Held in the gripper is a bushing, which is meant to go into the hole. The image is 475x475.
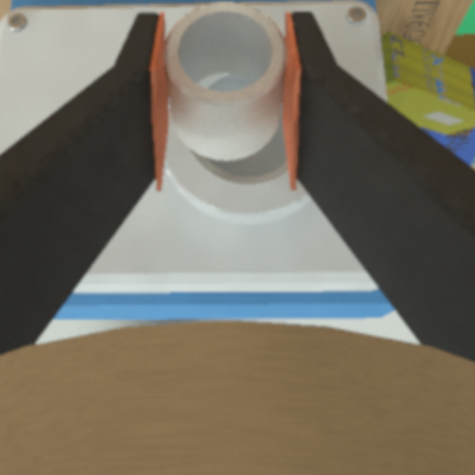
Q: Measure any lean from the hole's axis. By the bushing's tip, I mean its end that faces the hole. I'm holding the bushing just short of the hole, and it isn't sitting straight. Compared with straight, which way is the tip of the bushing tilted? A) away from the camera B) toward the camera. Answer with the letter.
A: B

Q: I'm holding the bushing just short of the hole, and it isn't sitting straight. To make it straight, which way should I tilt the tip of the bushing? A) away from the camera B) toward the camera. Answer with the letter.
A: A

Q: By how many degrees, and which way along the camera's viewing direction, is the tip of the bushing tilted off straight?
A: 9° toward the camera

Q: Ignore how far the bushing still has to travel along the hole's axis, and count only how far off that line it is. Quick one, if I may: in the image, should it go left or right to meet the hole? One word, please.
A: right

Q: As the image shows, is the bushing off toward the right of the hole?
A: No

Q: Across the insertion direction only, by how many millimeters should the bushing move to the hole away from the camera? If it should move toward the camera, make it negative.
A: +1.6 mm

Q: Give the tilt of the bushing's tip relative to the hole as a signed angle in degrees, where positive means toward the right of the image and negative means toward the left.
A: -2°

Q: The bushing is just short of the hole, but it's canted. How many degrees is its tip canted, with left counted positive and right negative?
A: +2°

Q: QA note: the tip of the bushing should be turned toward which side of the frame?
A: Right
